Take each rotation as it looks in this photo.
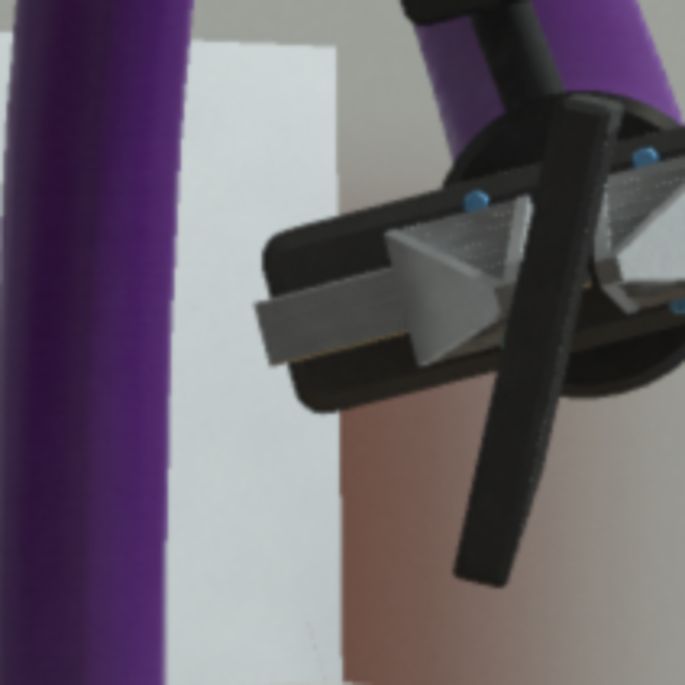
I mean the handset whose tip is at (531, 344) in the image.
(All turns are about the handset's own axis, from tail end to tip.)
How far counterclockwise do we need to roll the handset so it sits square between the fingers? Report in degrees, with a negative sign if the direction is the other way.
27
